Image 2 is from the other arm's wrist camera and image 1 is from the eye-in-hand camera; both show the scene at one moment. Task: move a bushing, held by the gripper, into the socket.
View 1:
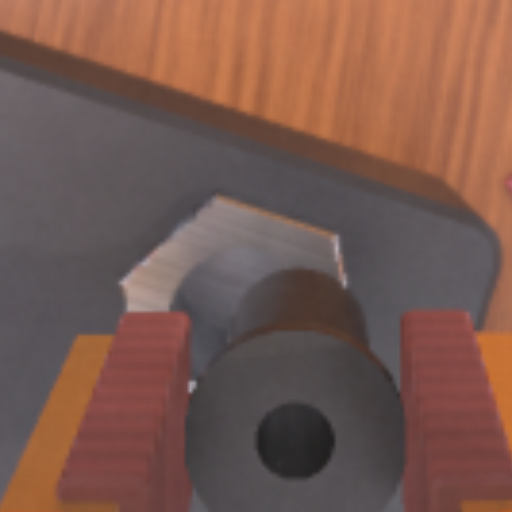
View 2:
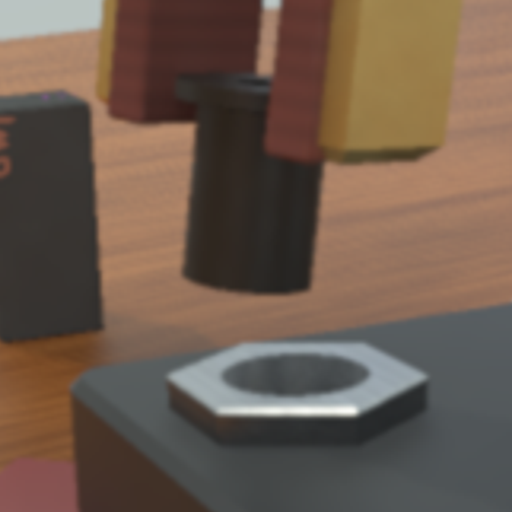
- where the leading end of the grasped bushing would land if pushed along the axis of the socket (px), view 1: [294, 310]

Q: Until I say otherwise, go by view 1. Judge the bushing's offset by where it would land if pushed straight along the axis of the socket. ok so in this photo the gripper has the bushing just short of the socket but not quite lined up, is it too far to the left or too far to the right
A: too far to the right

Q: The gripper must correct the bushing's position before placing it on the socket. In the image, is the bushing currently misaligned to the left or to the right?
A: To the right
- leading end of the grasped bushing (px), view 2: [246, 280]
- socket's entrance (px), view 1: [240, 323]

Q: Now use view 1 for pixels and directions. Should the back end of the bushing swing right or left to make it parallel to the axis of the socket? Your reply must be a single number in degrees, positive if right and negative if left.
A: 4.5

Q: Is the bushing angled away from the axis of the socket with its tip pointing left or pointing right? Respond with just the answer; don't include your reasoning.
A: right
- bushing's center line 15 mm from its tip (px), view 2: [259, 147]
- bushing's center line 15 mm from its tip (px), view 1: [296, 403]
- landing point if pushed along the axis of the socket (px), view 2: [249, 366]

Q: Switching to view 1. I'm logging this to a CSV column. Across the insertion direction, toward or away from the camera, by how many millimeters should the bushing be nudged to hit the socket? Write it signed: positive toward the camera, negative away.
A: -0.6
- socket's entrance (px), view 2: [295, 374]
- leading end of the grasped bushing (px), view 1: [298, 336]
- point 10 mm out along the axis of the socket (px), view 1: [241, 350]
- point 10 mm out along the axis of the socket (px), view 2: [292, 286]

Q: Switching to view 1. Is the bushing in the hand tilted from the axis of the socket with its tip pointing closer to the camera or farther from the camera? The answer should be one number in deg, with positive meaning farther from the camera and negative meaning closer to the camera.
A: -6.5

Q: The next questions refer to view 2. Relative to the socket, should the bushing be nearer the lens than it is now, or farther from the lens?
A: Nearer

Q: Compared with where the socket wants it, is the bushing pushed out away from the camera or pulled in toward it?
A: Pushed out
